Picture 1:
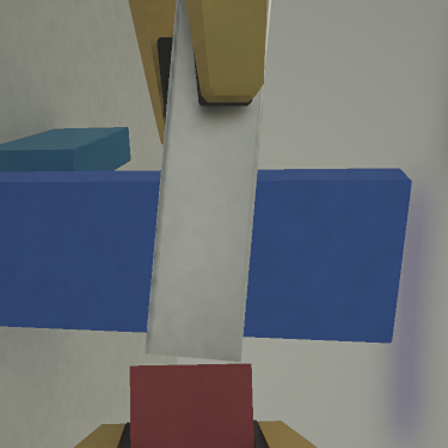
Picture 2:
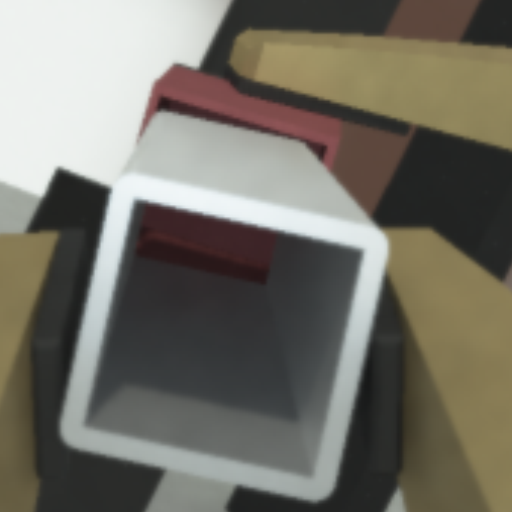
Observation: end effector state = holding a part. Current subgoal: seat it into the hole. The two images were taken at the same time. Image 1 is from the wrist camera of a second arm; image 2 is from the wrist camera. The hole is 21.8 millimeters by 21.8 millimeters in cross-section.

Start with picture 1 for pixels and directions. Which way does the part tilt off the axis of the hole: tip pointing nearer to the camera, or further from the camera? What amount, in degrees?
4° further

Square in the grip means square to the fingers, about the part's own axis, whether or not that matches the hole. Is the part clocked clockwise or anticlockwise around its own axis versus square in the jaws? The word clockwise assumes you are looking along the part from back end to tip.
Clockwise

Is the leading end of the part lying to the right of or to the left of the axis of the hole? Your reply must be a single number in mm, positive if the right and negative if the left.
0.0

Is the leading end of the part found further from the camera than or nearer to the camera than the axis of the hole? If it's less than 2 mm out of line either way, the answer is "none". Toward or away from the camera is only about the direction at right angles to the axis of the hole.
none

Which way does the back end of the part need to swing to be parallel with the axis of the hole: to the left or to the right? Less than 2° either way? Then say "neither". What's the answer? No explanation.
Left

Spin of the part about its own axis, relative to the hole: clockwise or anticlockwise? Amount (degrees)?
4° anticlockwise

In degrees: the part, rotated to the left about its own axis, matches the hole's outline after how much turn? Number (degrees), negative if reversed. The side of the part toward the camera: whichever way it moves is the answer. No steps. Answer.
4
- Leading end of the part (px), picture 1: (190, 356)
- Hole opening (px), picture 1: (190, 366)
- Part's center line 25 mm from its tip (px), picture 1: (200, 243)
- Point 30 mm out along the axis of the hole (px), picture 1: (187, 232)
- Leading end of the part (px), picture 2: (214, 204)
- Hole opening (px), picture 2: (219, 202)
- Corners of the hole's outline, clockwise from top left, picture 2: (160, 95), (327, 145), (277, 308), (113, 257)
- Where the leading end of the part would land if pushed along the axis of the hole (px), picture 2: (216, 201)
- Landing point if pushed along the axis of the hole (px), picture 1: (190, 366)
